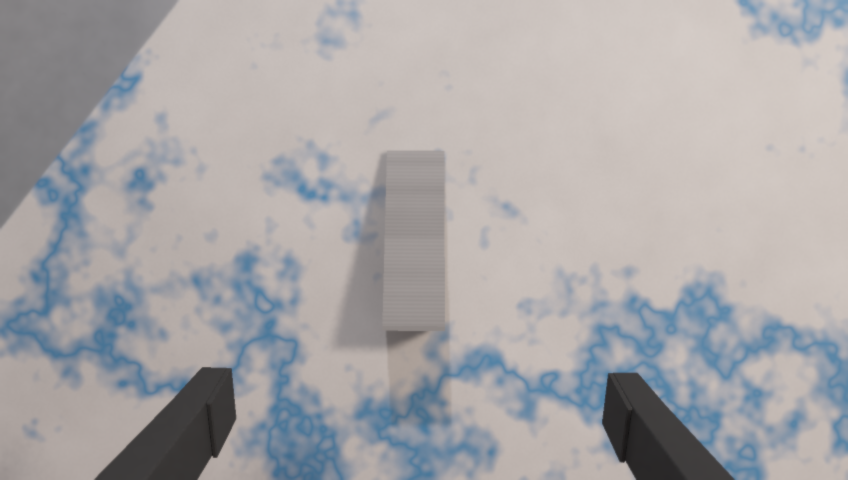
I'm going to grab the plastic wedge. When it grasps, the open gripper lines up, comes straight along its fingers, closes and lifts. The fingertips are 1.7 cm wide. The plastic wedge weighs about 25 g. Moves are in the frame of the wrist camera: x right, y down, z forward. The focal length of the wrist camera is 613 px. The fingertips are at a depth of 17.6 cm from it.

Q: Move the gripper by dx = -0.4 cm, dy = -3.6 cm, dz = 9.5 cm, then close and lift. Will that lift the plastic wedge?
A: Yes.

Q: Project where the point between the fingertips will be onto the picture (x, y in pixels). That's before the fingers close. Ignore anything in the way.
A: (412, 258)

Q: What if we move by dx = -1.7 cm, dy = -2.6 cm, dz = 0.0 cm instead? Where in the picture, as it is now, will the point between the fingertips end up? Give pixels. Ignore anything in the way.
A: (361, 304)

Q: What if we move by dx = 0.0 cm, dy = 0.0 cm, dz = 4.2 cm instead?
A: (420, 365)

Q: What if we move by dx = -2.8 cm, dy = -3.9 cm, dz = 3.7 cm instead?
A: (338, 256)

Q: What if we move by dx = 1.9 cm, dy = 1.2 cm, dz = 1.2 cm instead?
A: (483, 423)
